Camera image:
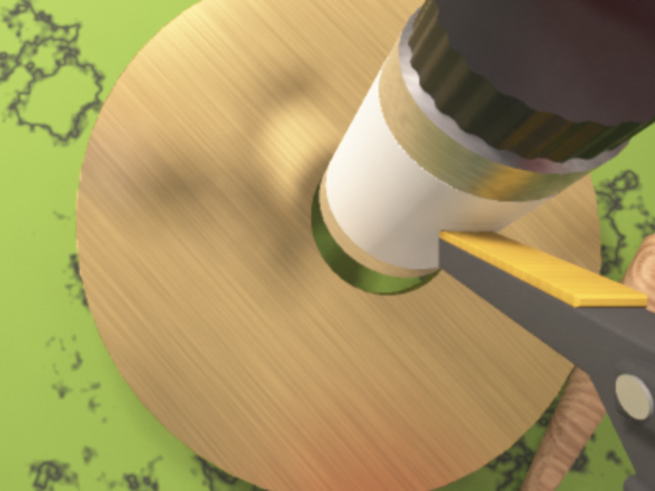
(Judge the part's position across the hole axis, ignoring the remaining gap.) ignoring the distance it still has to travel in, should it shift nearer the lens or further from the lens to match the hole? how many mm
further from the lens, 5 mm
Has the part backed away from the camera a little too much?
No
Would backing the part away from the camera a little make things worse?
No
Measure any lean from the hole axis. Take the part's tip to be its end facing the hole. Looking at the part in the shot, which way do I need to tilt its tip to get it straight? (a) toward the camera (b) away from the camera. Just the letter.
a
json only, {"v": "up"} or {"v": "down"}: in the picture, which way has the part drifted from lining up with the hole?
{"v": "up"}
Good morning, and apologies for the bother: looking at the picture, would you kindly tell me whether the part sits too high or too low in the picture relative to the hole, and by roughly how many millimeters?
Too high, by 4 mm
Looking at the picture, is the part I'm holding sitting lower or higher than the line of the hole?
higher
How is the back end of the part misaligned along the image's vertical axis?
Tilted up
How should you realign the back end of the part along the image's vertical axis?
Tilt it down
